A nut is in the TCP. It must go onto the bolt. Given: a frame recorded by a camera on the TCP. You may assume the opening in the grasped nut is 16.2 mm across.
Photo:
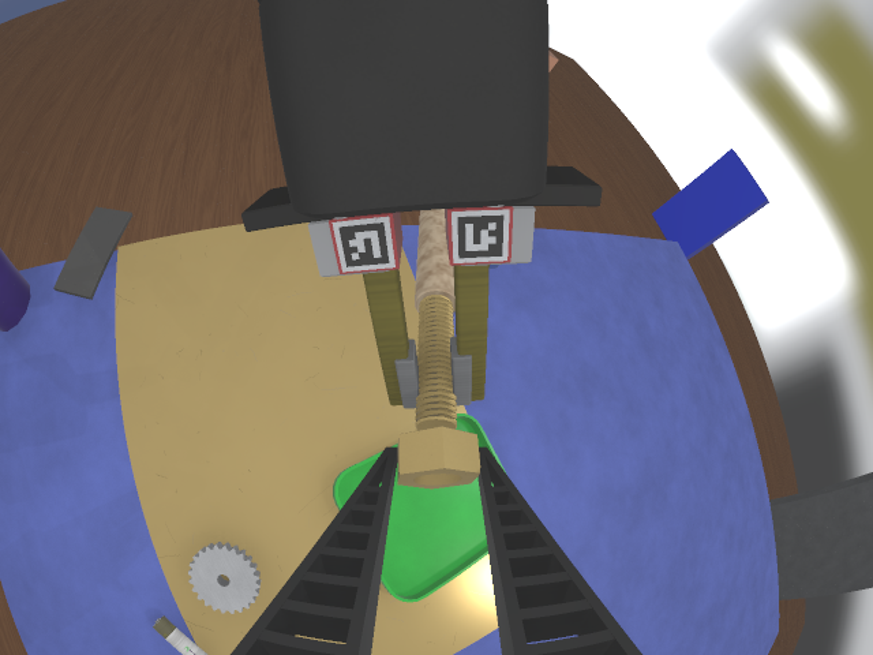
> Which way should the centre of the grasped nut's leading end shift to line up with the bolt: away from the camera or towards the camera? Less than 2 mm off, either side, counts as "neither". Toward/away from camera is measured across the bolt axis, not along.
Away
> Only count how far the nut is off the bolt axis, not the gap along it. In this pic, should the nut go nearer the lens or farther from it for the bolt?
Farther
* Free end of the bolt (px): (436, 427)
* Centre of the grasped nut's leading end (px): (435, 441)
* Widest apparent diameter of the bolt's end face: 39 px
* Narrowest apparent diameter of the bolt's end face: 16 px
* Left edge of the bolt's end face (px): (416, 427)
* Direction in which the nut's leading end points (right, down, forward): [-0.05, -0.80, 0.60]
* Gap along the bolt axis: 8.2 mm
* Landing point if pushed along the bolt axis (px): (435, 420)
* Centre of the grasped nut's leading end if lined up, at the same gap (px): (436, 448)
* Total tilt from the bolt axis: 3°
